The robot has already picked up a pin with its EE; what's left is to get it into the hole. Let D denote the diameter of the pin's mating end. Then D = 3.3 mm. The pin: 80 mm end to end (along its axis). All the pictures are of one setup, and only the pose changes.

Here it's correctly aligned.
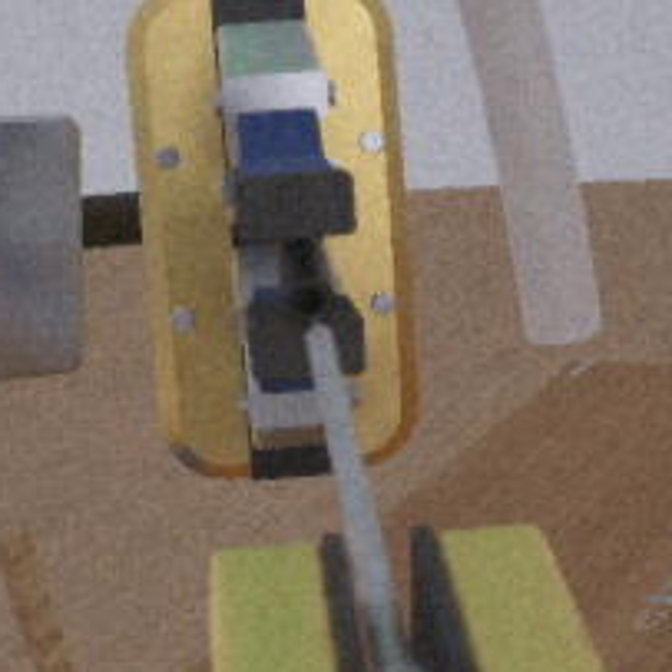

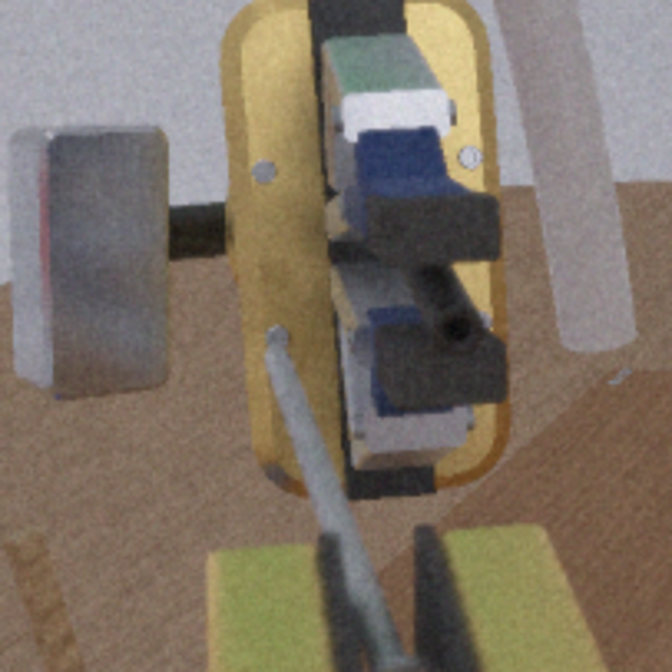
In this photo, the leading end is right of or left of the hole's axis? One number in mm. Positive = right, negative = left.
-24
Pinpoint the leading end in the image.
[271, 345]
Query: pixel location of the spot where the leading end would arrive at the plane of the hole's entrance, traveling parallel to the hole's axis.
[271, 342]
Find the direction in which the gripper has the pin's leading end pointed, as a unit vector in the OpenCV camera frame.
[-0.07, -0.43, 0.90]
